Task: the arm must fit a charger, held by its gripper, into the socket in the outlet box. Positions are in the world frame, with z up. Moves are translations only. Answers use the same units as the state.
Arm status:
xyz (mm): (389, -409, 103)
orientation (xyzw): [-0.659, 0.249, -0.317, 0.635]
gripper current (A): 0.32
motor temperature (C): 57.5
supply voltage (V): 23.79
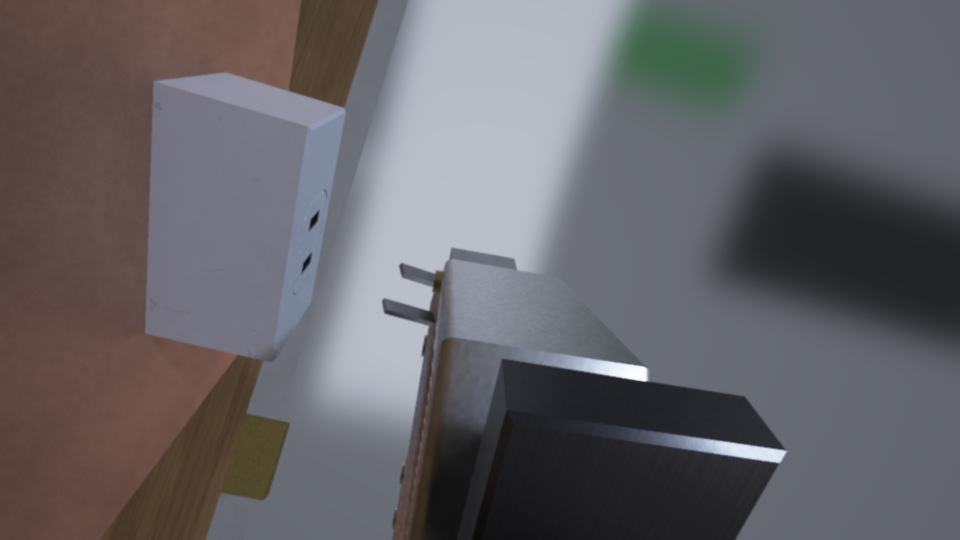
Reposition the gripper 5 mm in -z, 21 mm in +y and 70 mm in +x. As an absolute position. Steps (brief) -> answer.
Now at (389, -409, 103)
Move by (70, 21, -5)
x: 389 + 70 = 459
y: -409 + 21 = -388
z: 103 - 5 = 98
=> (459, -388, 98)
